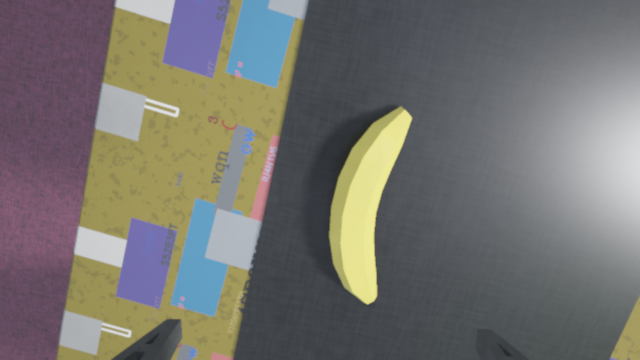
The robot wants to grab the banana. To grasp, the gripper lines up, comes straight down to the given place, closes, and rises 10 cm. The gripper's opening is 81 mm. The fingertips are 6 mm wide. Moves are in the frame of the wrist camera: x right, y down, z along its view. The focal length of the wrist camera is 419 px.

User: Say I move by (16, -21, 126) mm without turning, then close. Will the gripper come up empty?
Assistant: Yes.
